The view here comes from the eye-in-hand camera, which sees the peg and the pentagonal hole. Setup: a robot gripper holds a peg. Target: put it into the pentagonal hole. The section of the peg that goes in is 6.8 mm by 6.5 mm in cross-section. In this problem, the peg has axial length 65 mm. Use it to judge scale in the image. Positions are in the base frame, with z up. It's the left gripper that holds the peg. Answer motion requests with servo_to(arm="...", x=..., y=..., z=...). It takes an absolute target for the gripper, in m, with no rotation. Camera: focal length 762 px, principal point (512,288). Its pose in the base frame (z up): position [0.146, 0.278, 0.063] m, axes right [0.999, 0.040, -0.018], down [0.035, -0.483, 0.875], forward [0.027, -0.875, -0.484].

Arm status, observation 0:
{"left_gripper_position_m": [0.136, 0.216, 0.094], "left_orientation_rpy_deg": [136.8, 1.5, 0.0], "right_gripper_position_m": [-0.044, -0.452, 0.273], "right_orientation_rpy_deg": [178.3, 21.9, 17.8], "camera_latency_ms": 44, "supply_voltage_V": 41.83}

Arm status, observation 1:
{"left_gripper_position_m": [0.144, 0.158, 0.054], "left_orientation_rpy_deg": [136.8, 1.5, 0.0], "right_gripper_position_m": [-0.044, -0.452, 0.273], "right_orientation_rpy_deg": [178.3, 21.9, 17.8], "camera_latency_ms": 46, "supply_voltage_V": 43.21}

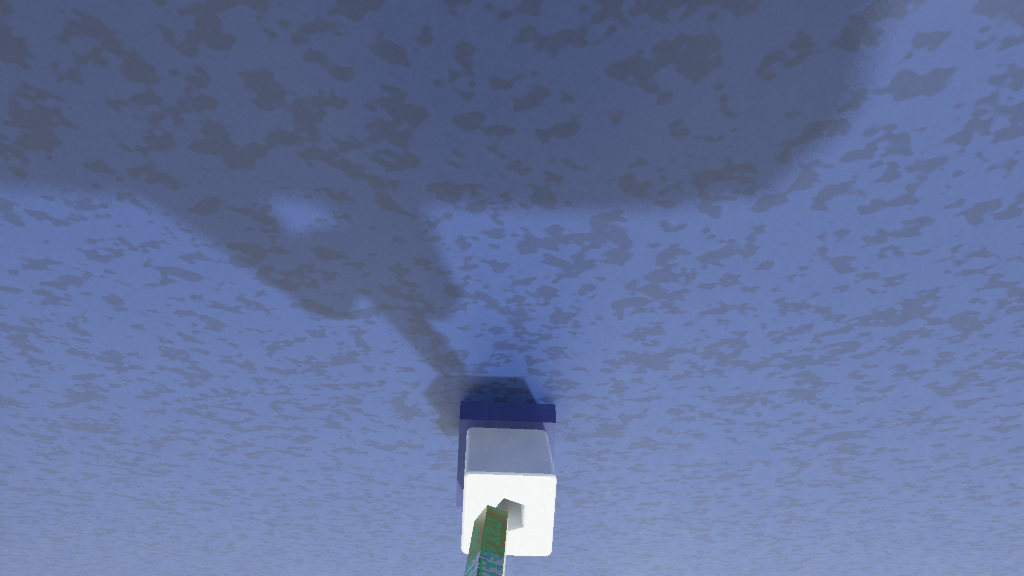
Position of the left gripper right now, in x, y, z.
[0.144, 0.158, 0.054]
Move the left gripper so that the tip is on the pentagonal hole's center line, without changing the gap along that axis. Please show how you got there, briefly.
Now at [0.144, 0.158, 0.054]
Move by [0.003, -0.002, 0.002]
x: 0.144 + 0.003 = 0.147
y: 0.158 - 0.002 = 0.156
z: 0.054 + 0.002 = 0.056
Answer: servo_to(arm="left", x=0.147, y=0.156, z=0.056)
